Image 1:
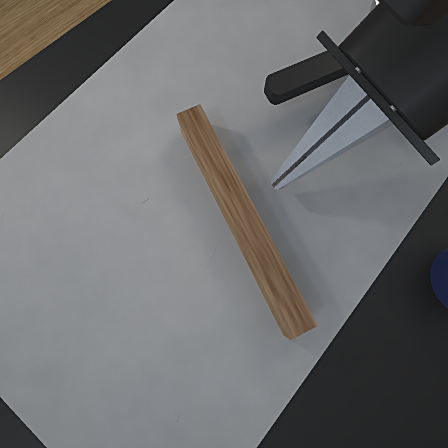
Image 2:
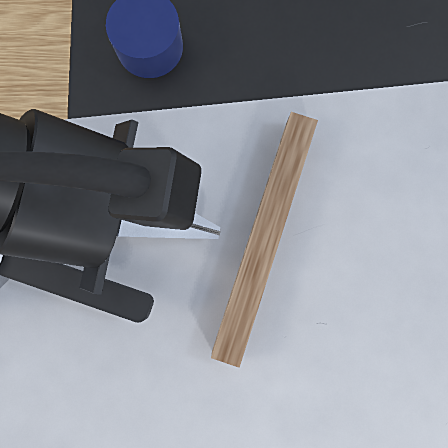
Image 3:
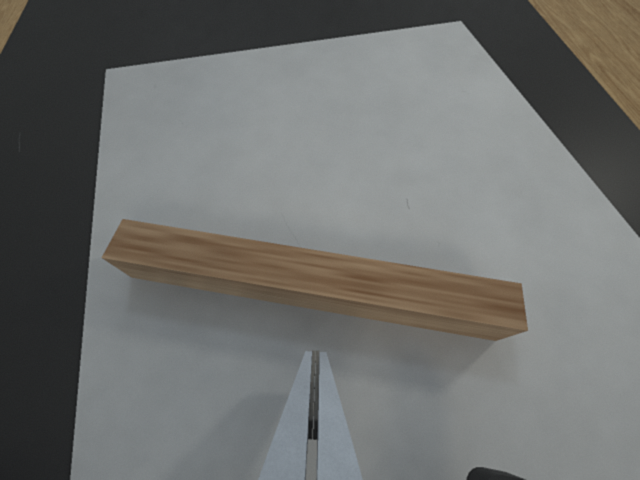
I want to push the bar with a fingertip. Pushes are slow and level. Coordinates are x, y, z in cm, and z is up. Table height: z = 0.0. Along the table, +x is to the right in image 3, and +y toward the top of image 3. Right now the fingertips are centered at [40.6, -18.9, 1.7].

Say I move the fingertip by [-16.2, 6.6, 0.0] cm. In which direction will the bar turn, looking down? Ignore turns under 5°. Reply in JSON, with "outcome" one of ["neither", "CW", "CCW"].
{"outcome": "neither"}

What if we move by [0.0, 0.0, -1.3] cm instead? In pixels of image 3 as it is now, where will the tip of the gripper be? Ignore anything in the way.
[315, 361]

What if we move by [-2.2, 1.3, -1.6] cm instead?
[274, 336]

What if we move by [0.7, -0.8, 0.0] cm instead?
[329, 376]

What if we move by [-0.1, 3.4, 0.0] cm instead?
[314, 290]
